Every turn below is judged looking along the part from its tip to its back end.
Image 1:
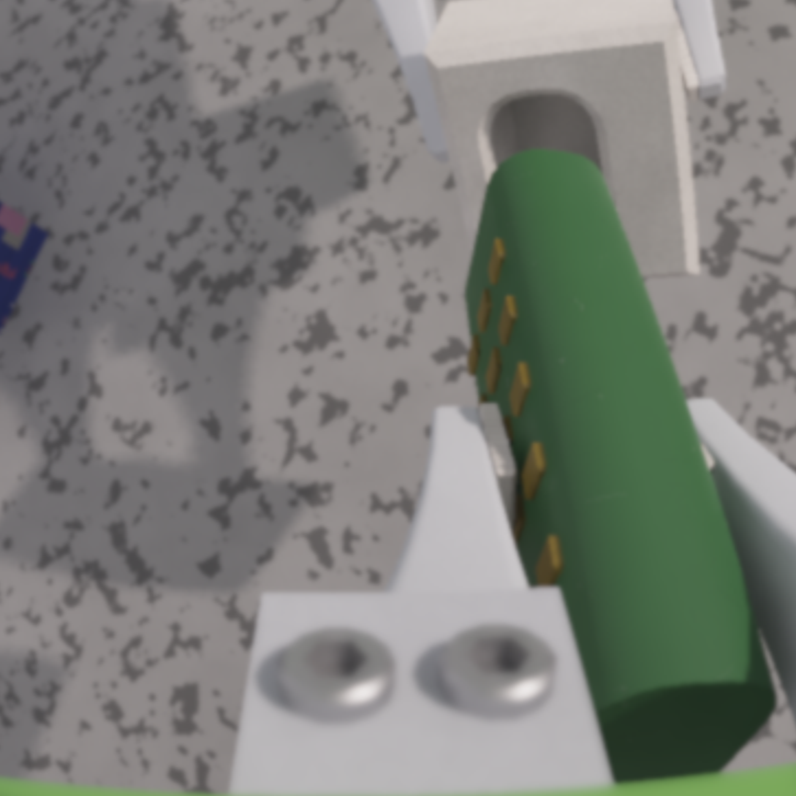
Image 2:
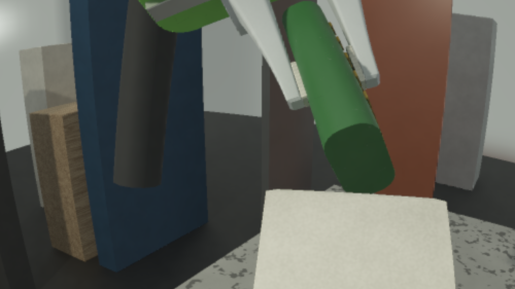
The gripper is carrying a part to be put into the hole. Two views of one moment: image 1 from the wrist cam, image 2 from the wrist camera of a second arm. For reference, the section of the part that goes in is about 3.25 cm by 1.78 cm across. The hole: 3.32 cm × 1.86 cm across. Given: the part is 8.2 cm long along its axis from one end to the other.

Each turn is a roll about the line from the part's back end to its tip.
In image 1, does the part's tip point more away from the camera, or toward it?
Away
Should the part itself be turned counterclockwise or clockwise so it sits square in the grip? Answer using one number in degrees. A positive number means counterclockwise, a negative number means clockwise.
-7
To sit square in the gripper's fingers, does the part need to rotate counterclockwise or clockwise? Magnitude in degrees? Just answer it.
Clockwise, 7°
